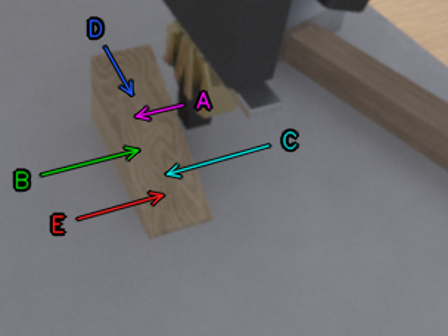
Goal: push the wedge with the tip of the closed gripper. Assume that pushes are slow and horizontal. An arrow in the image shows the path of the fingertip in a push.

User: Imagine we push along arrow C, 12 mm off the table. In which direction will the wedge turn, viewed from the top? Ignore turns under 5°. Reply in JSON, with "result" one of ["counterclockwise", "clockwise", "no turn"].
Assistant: {"result": "clockwise"}
